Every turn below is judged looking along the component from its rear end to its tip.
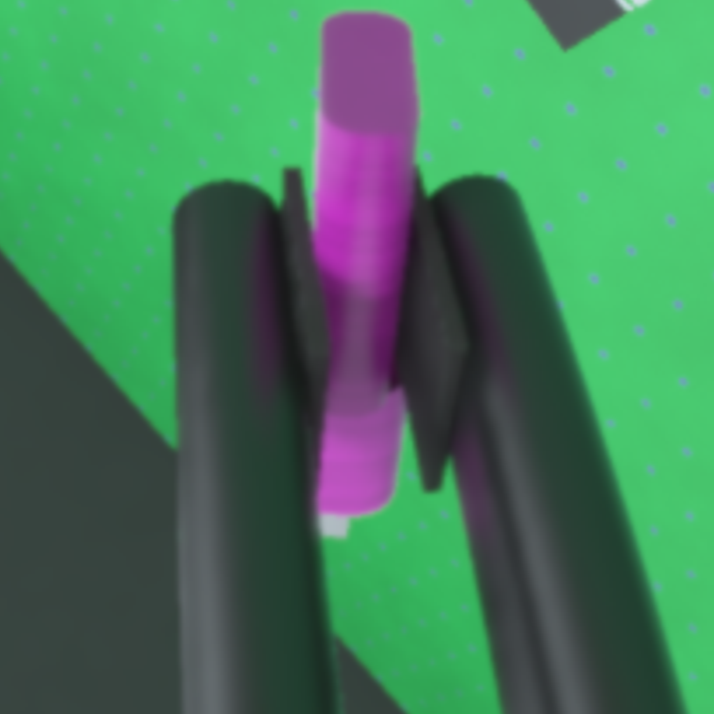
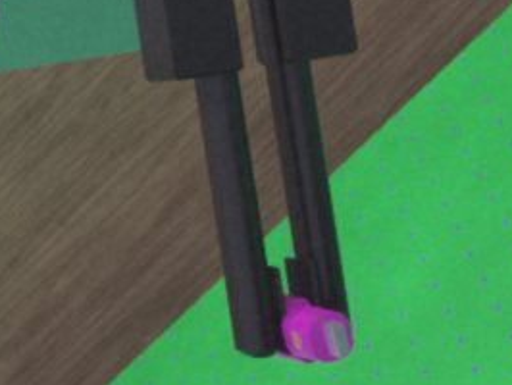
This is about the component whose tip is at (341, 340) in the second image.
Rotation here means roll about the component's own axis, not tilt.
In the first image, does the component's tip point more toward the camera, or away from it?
Away

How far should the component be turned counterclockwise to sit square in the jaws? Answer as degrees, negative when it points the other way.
6
